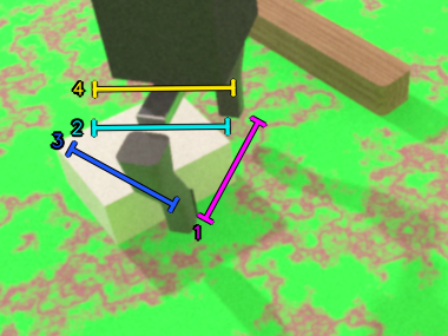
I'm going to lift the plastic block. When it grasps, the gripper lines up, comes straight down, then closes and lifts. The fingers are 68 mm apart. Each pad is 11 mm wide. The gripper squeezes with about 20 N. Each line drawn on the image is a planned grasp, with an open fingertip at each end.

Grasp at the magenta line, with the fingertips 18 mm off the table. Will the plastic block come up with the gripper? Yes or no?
No
